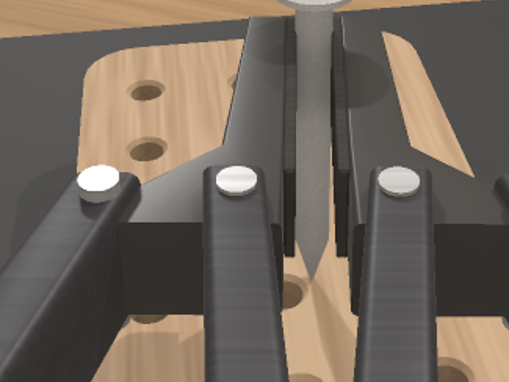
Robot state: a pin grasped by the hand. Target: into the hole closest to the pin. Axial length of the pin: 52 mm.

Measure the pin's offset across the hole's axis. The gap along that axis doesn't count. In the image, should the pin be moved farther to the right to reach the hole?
No
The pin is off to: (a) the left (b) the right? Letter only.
b
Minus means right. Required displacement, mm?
5 mm
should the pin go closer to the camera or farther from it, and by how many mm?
closer to the camera, 3 mm
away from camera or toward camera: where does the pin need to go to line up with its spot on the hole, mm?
toward camera, 3 mm
